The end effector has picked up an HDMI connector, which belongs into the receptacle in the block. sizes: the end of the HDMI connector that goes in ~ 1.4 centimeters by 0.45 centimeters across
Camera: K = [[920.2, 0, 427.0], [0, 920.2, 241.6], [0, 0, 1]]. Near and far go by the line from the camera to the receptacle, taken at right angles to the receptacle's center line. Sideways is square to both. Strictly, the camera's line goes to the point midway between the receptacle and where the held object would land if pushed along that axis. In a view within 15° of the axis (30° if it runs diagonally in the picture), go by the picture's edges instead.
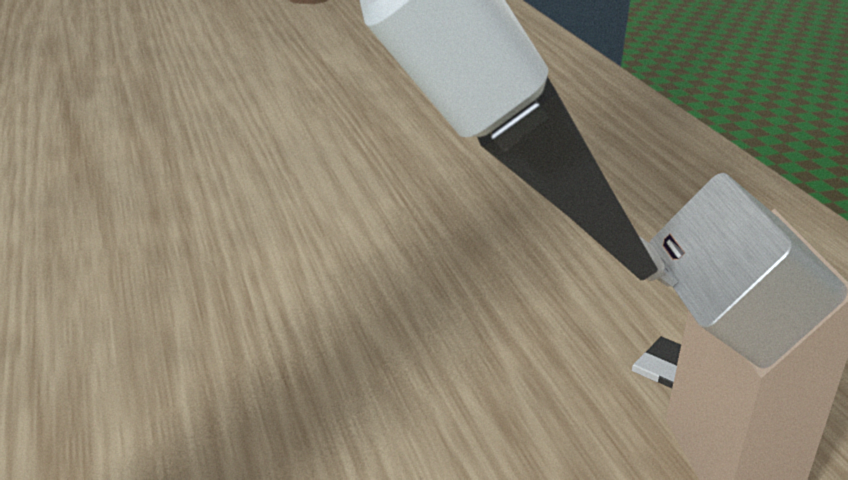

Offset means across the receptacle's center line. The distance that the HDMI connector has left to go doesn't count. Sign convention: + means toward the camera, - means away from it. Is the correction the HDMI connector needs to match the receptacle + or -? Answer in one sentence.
The correction is -.

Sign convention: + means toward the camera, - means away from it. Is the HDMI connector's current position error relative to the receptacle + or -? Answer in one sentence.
The error is +.

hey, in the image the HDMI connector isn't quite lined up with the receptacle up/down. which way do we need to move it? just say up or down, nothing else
up

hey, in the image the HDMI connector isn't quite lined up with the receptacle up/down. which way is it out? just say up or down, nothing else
down
